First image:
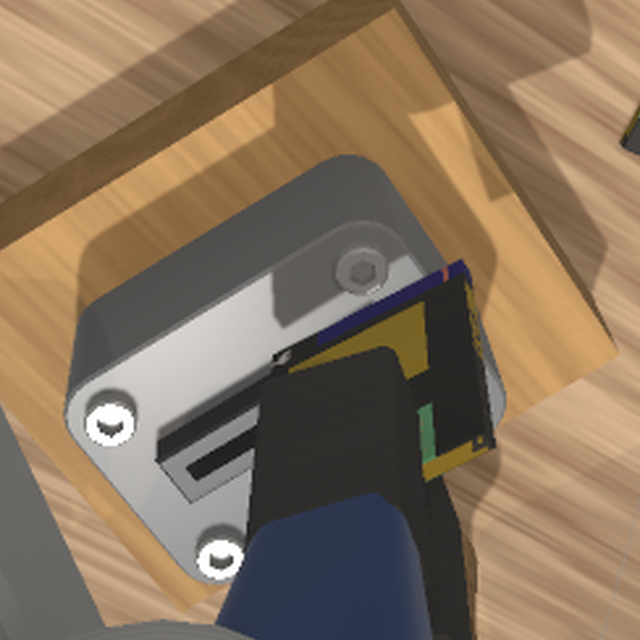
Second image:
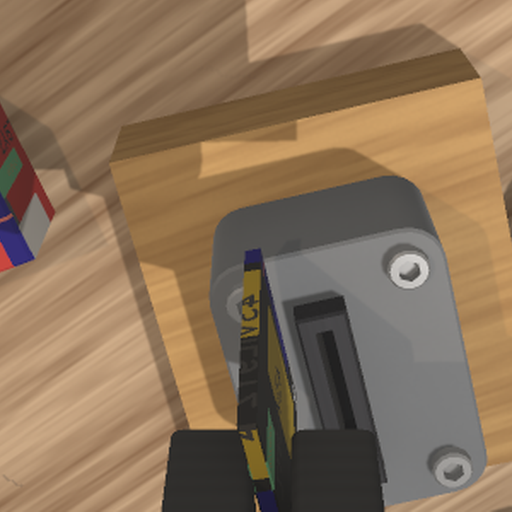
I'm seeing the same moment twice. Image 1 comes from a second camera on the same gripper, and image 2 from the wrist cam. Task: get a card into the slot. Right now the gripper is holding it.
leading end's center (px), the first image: (370, 313)
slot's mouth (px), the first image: (280, 420)
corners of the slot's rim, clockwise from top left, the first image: (184, 467), (366, 358), (377, 374), (196, 482)
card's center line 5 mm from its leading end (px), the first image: (371, 337)
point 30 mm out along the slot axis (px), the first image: (296, 604)
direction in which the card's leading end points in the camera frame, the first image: [-0.01, -0.32, 0.95]
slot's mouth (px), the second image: (342, 405)
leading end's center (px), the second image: (271, 323)
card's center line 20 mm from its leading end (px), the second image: (270, 431)
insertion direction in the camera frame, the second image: [-0.02, -0.28, 0.96]
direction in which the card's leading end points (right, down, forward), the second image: [0.00, -0.37, 0.93]
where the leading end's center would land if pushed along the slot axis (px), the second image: (271, 318)
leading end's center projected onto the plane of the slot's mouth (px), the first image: (369, 307)
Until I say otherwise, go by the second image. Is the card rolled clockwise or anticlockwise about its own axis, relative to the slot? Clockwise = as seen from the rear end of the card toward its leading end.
clockwise
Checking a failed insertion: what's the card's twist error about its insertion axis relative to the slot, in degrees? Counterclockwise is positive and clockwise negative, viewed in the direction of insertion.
-2°
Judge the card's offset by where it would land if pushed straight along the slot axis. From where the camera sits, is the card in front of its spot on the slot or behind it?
in front
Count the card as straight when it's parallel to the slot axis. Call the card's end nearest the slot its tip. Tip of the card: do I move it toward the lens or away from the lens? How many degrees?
Away from the lens, 5°
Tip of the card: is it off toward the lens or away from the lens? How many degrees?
Toward the lens, 5°
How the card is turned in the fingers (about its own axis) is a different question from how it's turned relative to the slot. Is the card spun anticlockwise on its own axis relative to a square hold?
yes
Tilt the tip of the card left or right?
Left
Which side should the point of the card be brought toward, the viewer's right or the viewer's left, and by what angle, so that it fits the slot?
The viewer's left, 2°
